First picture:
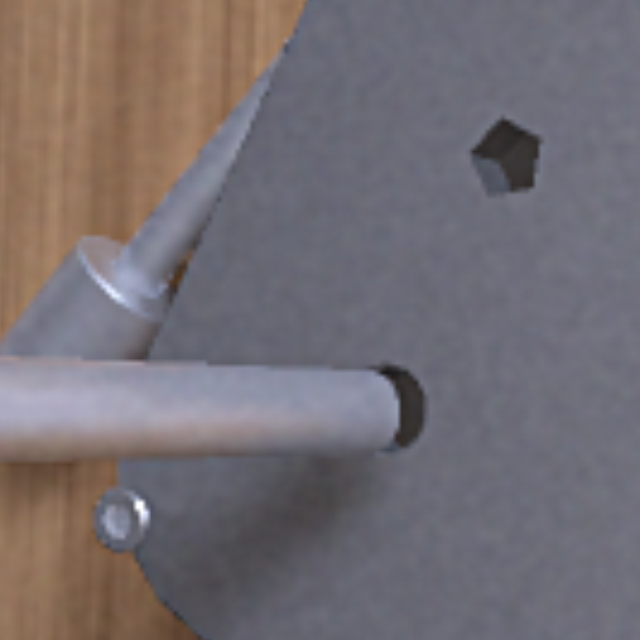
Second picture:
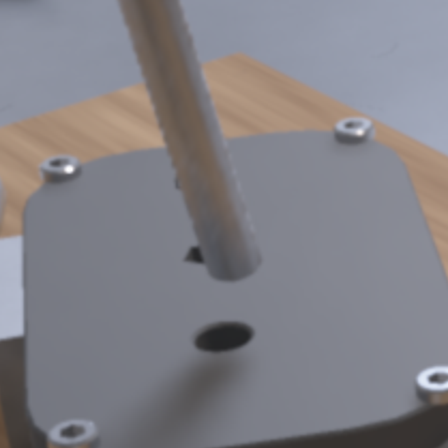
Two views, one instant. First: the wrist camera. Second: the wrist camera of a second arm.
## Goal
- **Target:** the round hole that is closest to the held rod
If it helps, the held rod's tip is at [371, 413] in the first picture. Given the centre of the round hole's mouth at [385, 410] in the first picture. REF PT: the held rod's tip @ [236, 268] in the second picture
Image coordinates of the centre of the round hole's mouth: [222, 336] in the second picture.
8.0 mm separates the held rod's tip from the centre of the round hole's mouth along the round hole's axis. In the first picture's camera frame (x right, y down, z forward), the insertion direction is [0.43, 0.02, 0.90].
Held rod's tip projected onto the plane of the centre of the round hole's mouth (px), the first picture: [417, 413]
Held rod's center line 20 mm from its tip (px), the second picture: [188, 121]
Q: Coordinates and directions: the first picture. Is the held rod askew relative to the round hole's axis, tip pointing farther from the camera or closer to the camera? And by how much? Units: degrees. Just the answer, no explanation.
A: 10 deg closer
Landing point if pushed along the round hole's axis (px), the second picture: [244, 328]
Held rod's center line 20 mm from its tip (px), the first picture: [192, 411]
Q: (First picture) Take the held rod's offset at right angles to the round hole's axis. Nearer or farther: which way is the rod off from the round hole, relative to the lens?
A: Nearer
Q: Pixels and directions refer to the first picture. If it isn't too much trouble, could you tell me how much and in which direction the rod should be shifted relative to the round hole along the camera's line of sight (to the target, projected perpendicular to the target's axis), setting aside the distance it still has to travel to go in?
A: 3.0 mm away from the camera
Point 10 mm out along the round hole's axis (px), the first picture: [324, 409]
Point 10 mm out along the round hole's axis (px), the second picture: [211, 260]
